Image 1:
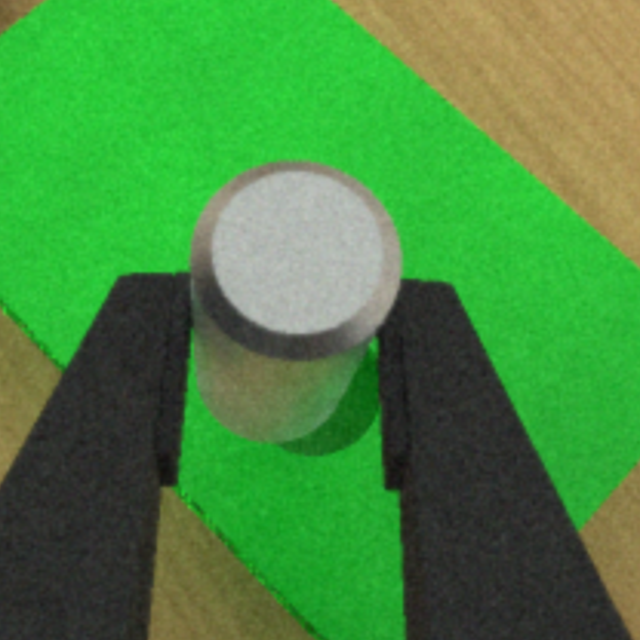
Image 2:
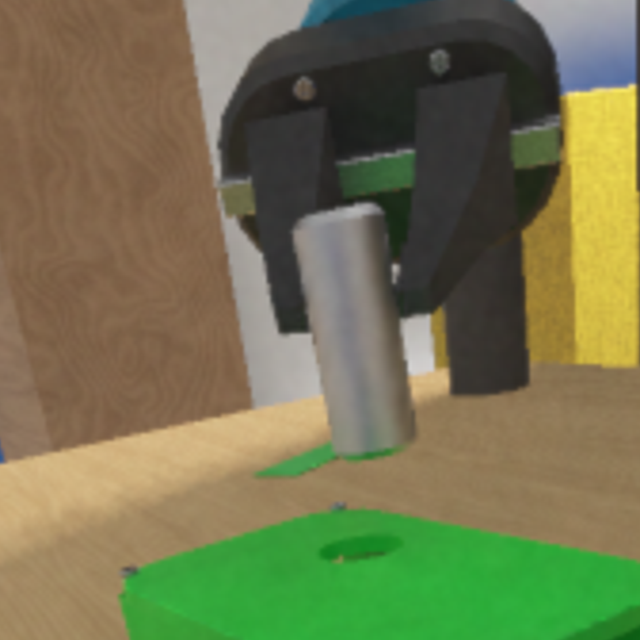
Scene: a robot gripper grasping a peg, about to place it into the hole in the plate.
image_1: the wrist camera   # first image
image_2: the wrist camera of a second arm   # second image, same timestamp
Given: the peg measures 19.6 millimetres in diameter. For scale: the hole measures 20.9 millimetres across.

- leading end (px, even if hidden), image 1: (270, 370)
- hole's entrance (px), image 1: (313, 385)
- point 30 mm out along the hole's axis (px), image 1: (321, 335)
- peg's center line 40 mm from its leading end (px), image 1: (291, 280)
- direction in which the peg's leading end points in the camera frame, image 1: [-0.09, 0.37, 0.93]
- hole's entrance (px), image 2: (360, 547)
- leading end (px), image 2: (377, 452)
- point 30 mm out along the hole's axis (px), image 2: (343, 416)
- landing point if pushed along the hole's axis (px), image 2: (388, 542)
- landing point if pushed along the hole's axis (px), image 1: (270, 401)
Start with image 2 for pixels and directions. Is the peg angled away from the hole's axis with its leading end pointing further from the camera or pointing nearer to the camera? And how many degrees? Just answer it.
0°
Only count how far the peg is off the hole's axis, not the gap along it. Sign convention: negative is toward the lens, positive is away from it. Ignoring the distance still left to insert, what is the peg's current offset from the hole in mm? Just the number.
1.2
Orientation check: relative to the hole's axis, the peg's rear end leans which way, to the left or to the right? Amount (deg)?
left, 3°
